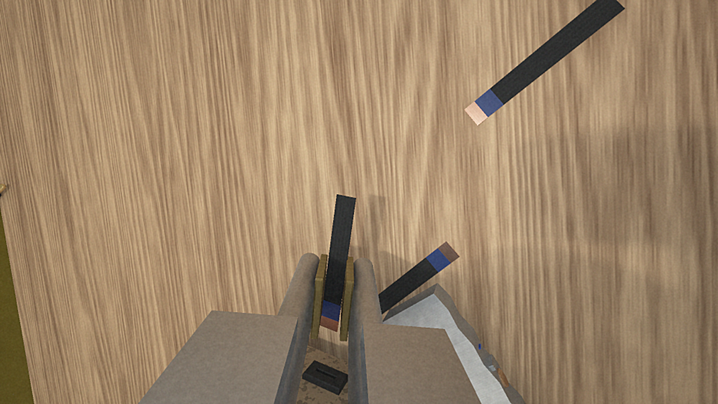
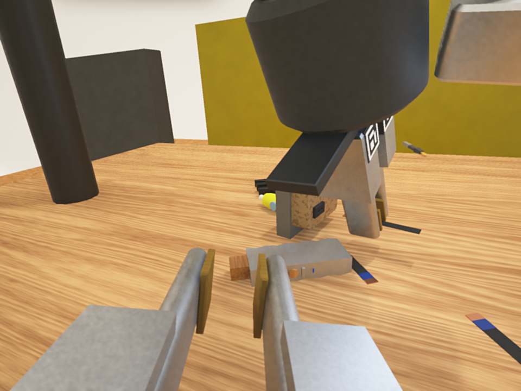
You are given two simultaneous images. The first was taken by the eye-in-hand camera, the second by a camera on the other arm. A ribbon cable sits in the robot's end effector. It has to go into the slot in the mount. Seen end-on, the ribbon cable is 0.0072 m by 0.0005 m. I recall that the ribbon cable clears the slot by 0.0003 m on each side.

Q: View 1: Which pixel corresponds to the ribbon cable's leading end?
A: (328, 328)

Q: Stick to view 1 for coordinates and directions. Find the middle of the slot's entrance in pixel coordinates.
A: (326, 373)

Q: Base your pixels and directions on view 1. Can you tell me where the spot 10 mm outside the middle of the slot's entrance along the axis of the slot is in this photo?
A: (329, 348)

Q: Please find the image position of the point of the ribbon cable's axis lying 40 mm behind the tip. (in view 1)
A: (342, 220)

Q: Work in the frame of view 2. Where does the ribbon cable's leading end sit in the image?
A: (344, 214)

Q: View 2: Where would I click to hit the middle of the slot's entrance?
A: (320, 210)

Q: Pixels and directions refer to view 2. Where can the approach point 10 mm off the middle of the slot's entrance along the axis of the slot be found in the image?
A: (333, 212)

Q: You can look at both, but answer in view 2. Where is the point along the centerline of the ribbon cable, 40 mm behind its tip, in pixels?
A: (405, 228)

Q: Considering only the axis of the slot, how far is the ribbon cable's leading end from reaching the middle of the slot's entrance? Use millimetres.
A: 17.8 mm

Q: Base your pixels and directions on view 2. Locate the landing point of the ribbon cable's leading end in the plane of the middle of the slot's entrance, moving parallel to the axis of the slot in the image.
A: (321, 209)

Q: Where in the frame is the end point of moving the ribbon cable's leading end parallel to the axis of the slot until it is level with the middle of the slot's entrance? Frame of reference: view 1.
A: (322, 372)

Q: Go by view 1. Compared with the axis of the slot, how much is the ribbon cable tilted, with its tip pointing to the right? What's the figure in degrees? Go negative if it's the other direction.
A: -0.3

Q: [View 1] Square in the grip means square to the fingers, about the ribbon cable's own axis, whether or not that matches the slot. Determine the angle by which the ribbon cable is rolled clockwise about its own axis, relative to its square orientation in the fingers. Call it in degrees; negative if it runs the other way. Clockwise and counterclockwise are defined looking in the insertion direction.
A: 25.4

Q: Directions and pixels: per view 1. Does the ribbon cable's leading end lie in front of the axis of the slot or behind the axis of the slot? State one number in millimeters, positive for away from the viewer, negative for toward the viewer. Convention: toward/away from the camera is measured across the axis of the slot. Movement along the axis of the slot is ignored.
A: 0.4

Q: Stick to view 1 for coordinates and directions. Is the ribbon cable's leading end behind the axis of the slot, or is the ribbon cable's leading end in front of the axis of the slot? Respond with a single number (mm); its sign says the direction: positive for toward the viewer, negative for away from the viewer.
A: -0.4
